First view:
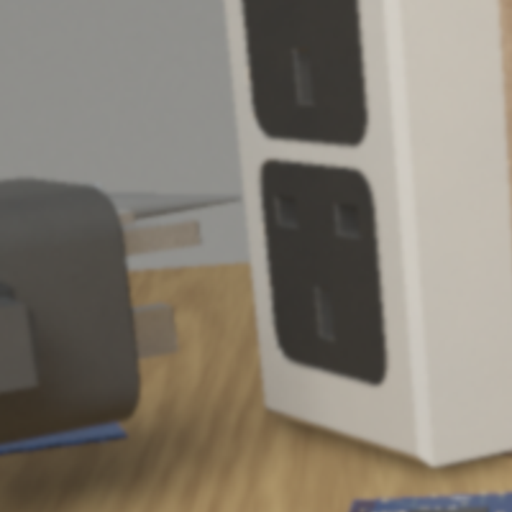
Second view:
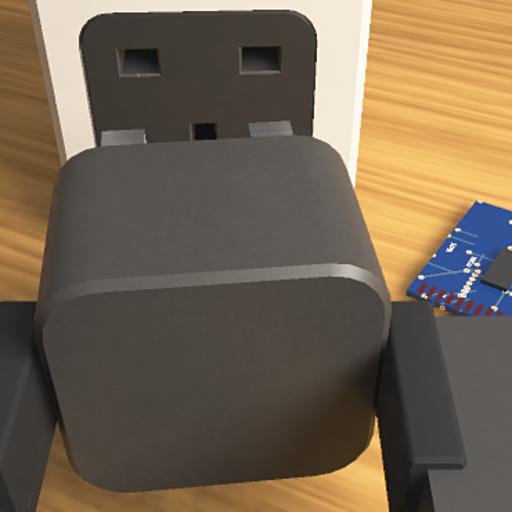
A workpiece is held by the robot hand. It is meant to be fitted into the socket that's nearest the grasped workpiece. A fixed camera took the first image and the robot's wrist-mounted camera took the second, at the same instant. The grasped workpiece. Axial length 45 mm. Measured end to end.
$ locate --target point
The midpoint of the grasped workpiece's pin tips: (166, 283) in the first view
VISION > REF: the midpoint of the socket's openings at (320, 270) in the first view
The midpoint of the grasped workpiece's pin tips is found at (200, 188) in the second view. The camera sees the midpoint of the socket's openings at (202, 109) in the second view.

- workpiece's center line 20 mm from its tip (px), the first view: (57, 300)
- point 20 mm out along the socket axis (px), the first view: (218, 286)
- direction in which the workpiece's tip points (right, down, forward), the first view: [0.79, -0.25, 0.56]
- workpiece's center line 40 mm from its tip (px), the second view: (217, 366)
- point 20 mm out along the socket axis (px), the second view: (201, 166)
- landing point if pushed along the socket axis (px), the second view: (201, 99)
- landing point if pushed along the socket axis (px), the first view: (319, 260)
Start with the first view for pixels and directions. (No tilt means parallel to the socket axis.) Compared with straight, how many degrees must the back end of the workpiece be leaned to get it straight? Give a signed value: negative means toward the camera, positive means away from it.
+3°
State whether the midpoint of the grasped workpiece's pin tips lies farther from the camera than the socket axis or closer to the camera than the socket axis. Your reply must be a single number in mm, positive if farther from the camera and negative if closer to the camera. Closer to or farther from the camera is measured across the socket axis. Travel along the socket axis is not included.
0
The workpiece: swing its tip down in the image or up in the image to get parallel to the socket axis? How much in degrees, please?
0°
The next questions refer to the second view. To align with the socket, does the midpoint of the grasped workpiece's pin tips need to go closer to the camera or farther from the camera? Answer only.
farther
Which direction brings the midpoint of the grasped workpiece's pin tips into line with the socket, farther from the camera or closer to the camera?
farther
